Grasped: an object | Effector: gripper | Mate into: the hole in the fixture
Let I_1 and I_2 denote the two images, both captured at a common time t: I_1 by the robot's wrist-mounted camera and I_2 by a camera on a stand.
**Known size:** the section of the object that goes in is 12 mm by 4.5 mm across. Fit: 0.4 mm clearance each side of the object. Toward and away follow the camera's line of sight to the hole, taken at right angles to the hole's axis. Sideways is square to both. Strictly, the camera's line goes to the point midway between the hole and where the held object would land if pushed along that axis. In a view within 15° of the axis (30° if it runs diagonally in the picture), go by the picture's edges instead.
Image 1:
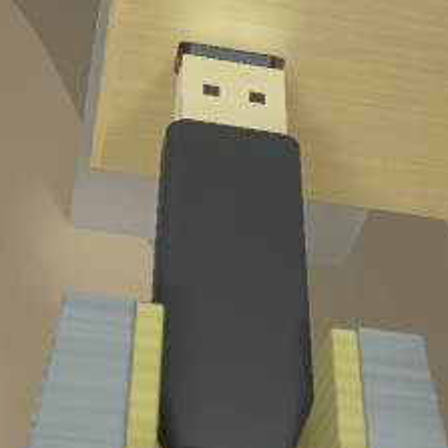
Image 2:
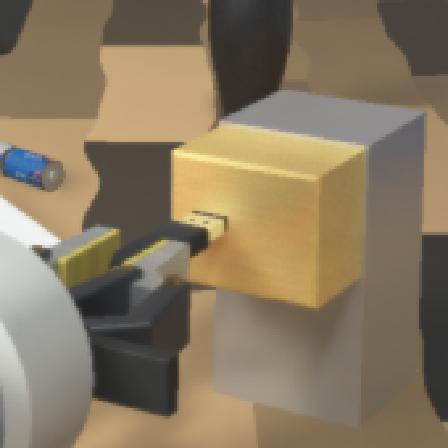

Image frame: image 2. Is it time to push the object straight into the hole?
Yes. It's lined up and straight, so push it straight in.

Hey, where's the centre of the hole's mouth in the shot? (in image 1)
(228, 65)

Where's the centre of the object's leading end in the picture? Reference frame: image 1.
(230, 75)

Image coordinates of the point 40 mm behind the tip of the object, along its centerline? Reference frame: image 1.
(228, 362)

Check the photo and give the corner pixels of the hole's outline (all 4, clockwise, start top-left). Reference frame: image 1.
(179, 40), (286, 58), (275, 90), (172, 73)

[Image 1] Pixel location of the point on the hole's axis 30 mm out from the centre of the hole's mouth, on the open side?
(227, 263)

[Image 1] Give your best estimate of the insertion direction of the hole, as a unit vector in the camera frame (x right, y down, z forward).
[0.01, -0.75, 0.66]

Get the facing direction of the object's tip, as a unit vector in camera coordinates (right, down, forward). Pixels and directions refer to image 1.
[0.01, -0.75, 0.66]

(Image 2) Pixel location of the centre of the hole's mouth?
(209, 221)

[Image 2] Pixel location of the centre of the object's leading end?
(207, 223)

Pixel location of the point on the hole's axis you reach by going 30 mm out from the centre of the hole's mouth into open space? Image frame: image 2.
(161, 249)

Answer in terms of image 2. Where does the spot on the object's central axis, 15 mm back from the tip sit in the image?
(184, 237)

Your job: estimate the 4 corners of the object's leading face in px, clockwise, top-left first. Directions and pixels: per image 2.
(191, 213), (224, 219), (224, 233), (191, 226)

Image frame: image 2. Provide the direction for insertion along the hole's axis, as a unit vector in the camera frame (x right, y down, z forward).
[0.49, -0.15, 0.86]

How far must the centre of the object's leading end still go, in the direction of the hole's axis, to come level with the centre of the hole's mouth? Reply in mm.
1 mm

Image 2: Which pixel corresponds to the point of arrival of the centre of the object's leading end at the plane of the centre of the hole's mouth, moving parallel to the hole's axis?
(210, 221)

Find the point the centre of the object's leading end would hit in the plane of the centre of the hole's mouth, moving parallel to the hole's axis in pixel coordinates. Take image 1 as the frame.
(230, 67)

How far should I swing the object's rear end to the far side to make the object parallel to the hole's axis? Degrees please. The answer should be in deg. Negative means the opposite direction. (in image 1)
0
